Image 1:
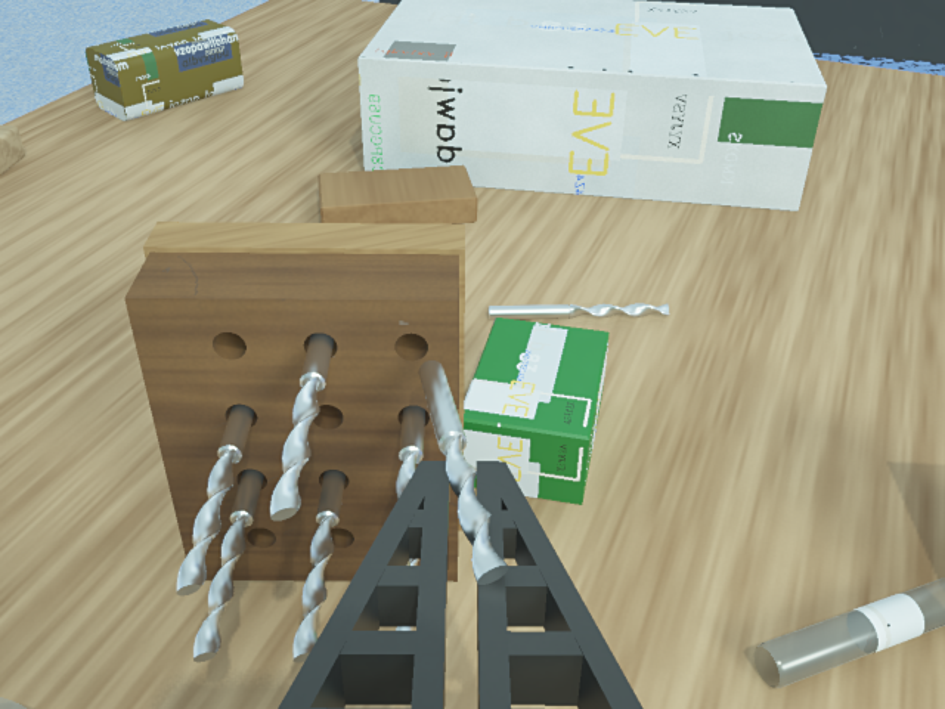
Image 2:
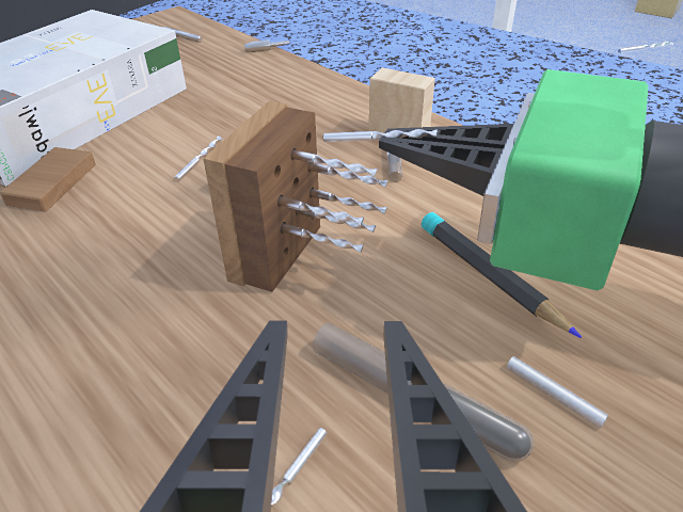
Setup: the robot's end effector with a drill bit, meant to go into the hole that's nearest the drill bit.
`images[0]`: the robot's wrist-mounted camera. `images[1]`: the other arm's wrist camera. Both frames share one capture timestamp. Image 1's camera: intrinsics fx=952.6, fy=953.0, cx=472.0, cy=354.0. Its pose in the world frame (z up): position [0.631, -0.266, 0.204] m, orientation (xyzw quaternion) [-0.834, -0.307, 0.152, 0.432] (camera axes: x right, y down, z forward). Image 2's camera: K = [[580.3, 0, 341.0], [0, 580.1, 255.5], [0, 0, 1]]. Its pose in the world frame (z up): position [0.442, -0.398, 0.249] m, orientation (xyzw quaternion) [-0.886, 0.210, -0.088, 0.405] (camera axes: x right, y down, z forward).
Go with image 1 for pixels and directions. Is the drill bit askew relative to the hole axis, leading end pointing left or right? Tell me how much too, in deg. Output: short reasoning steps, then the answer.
Leading end at (430, 370)
50 mm back along its center line: (485, 552)
If it were straight, that would be at (418, 605)
The difference has a component of 62.5 px right
At about 8.03 px/mm, that's 62.5 / 8.03 = 7.8 mm
Its back end leans asin(7.8 / 50) = 9° that way, so its leading end points left
Answer: Left, 9 degrees

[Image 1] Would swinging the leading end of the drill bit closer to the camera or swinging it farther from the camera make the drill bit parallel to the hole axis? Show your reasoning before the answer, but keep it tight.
Leading end at (430, 370)
50 mm back along its center line: (485, 552)
If it were straight, that would be at (418, 605)
The difference has a component of 47.7 px closer to the camera
At about 5.47 px/mm, that's 47.7 / 5.47 = 8.7 mm
Its back end leans asin(8.7 / 50) = 10° that way, so its leading end points farther from the camera
Answer: Closer
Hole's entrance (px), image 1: (411, 347)
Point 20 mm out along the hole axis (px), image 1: (405, 420)
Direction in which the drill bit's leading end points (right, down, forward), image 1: [-0.17, -0.43, 0.88]
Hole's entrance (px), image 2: (308, 138)
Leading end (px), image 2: (324, 137)
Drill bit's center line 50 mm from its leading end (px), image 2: (427, 133)
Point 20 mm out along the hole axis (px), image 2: (346, 146)
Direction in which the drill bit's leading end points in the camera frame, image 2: [-0.96, -0.02, 0.29]
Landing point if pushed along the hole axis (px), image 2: (311, 135)
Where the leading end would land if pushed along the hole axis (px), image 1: (431, 348)
